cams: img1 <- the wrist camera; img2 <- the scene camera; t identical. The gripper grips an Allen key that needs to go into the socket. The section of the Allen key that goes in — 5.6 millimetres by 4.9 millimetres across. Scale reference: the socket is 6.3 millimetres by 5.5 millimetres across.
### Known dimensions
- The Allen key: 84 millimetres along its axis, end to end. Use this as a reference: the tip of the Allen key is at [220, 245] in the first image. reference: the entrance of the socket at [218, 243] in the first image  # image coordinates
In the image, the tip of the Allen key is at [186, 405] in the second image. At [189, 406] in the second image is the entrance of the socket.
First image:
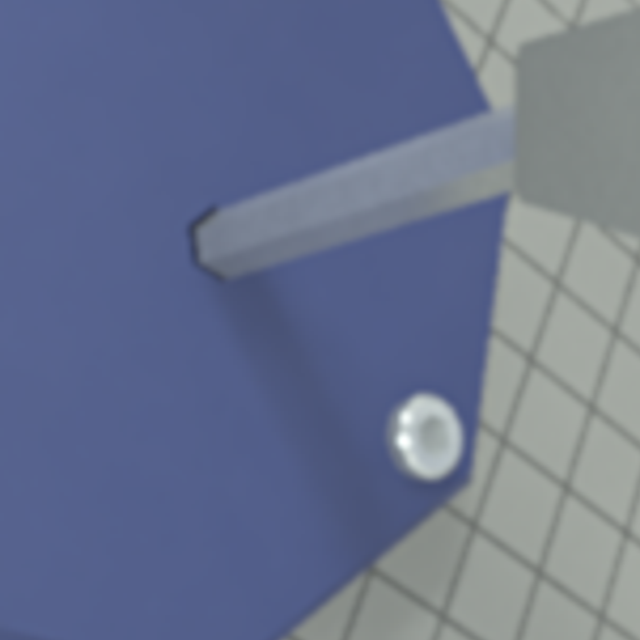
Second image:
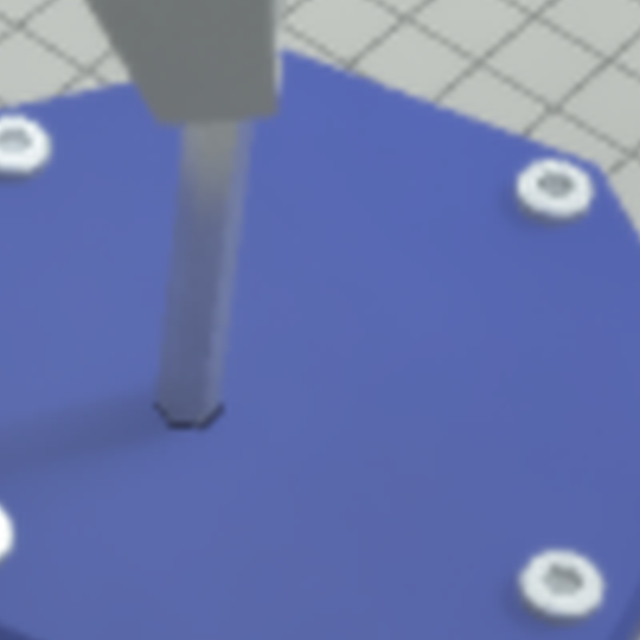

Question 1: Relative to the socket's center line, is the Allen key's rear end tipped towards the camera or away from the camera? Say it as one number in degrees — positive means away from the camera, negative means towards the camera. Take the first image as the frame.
+0.1
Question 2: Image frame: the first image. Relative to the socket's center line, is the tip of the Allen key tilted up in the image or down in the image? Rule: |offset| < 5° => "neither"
neither
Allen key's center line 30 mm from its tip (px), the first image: [462, 163]
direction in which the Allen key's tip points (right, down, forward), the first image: [-0.64, 0.24, 0.73]
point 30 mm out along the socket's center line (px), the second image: [216, 170]
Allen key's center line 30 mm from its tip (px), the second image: [213, 170]
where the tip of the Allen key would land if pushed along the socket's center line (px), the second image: [186, 406]
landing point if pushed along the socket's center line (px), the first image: [219, 246]
